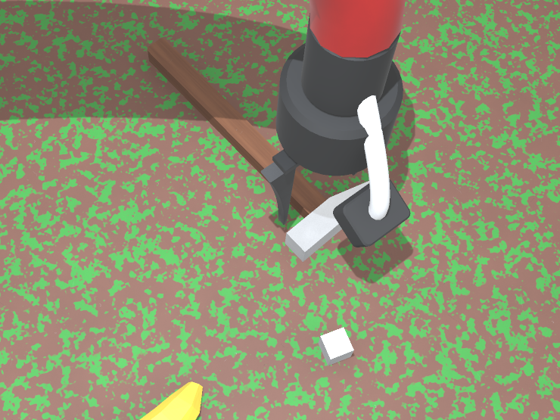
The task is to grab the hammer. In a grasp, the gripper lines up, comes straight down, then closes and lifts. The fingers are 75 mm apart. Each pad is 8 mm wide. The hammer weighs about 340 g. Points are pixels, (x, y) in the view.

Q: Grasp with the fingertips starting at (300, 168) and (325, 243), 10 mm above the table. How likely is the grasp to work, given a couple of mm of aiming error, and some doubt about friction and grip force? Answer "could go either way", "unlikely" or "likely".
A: could go either way
